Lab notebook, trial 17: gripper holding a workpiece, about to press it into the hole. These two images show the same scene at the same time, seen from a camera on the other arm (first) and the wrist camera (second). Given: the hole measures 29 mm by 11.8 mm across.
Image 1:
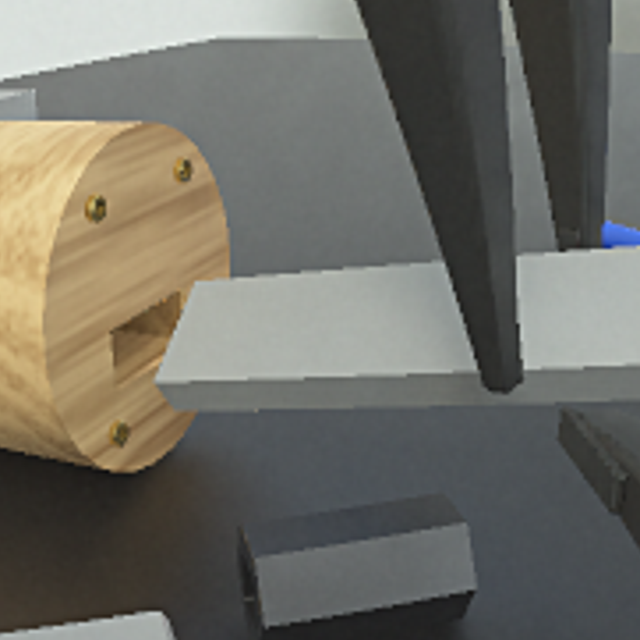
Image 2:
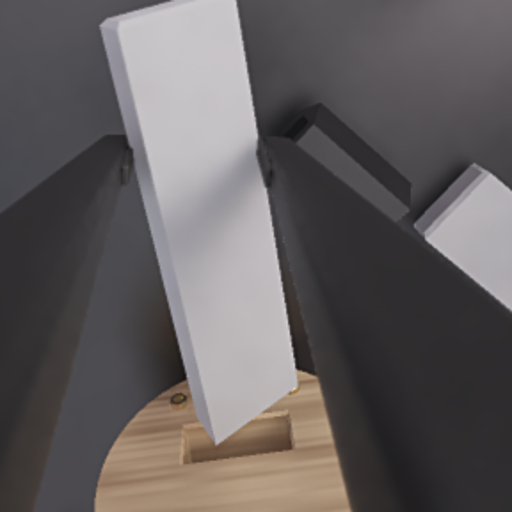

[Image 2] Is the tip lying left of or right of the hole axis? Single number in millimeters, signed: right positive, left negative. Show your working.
Tip at (249, 405), hole at (236, 436)
Gap along the axis ≈ 9.9 mm
Pushed straight in, it lands at (255, 437)
Its miss has a component of 18.5 px right
Scale that way ≈ 3.7 px/mm
Offset = 18.5 / 3.7 = 5.0 mm
So: 5.0

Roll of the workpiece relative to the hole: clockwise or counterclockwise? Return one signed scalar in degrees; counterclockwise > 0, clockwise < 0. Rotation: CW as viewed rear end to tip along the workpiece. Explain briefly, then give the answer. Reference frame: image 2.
Across its tip, its midline runs from (211, 432) to (284, 380)
Matched to the hole, that would run from (204, 411) to (294, 398)
So it's rolled about 31° counterclockwise
So: 31

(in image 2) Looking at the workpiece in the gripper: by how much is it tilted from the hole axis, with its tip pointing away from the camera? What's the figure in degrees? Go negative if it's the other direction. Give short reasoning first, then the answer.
Tip at (249, 405)
50 mm back along its center line: (217, 248)
If it were straight, that would be at (217, 230)
The difference has a component of 14.5 px toward the camera
At about 1.79 px/mm, that's 14.5 / 1.79 = 8.1 mm
Its rear end leans asin(8.1 / 50) = 9° that way, so its tip points away from the camera
So: 9

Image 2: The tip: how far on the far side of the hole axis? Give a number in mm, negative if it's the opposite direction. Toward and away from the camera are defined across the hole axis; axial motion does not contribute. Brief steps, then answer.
Image 2: tip at (249, 405), hole at (236, 436)
Image 1: tip at (180, 345), hole at (152, 337)
Let g be the gap along the axis, d the offset away from image 2's camera, and s the offset to the right in image 2
s ≈ 5.0 mm
In image 2 it looks 6.2 mm out along the axis: 0.74 g + 0.67 d - 0.01 s = 6.2
In image 1 it looks 0.9 mm across the axis (down is positive): 0.88 d + 0.48 s = 0.9
Solving: g = 10.0 mm, d = -1.7 mm
So: -1.7

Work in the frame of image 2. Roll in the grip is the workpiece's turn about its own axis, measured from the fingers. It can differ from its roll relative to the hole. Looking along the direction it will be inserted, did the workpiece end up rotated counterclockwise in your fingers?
Yes

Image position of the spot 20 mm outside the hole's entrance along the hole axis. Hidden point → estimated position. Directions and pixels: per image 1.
(235, 347)

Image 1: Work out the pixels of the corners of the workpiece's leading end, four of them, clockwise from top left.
(191, 290), (205, 311), (168, 402), (153, 381)

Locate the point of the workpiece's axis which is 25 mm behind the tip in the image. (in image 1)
(288, 339)

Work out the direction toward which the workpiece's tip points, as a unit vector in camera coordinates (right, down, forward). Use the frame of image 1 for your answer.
[-0.85, 0.06, 0.53]

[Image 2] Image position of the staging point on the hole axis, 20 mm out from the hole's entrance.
(223, 371)

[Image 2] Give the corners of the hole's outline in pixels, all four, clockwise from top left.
(184, 426), (286, 412), (292, 447), (182, 462)

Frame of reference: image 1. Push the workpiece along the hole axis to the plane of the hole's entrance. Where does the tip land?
(139, 339)
